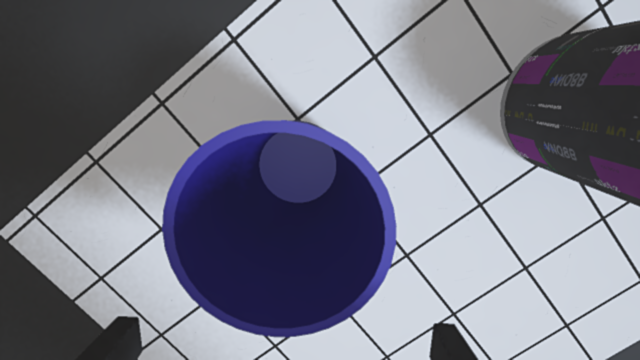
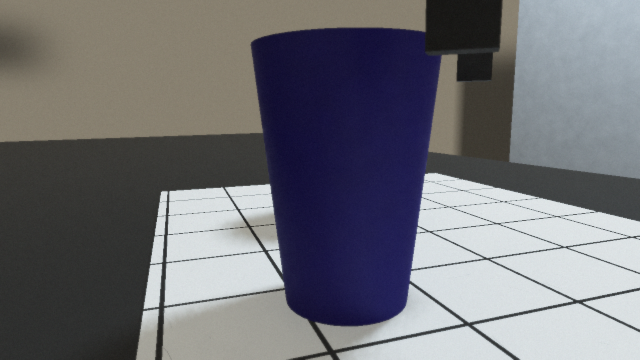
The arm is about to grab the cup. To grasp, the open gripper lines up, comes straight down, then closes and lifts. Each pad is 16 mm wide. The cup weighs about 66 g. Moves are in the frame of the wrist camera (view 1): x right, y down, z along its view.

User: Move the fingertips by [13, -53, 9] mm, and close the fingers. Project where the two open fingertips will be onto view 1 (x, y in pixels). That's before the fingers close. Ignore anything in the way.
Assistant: [185, 190] and [457, 197]

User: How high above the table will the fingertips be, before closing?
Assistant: 68 mm

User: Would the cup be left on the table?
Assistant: No
